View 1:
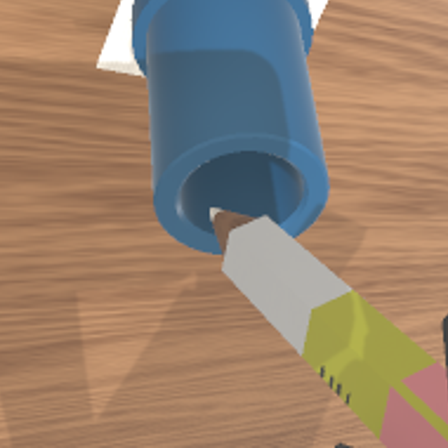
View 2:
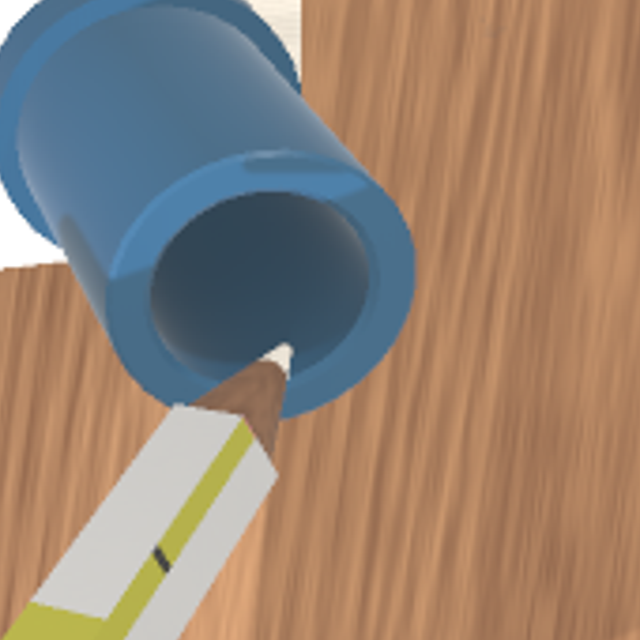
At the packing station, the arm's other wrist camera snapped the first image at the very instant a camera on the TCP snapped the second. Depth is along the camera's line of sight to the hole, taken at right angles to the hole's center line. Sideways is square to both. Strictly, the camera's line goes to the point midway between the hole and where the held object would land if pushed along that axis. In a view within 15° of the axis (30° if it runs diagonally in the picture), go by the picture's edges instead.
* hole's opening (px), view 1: [242, 198]
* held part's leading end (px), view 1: [212, 211]
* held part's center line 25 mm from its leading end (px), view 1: [277, 272]
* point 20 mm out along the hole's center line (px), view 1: [257, 326]
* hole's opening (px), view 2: [262, 293]
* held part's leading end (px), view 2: [285, 350]
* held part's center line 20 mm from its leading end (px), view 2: [201, 474]
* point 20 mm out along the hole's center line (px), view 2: [358, 433]
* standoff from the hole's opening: 2.0 mm
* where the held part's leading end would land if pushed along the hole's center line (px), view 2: [276, 337]
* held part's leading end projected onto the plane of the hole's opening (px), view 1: [211, 199]
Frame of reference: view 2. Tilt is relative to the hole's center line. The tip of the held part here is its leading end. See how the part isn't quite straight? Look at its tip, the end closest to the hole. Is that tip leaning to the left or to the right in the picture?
Right
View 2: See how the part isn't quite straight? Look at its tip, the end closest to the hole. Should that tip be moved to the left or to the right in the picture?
Left
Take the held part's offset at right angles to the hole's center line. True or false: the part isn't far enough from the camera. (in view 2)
False
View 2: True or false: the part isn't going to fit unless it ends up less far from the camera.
True
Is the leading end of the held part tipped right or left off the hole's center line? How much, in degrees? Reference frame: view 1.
left, 16°
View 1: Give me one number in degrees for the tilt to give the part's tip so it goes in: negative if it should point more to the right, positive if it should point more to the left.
-16°
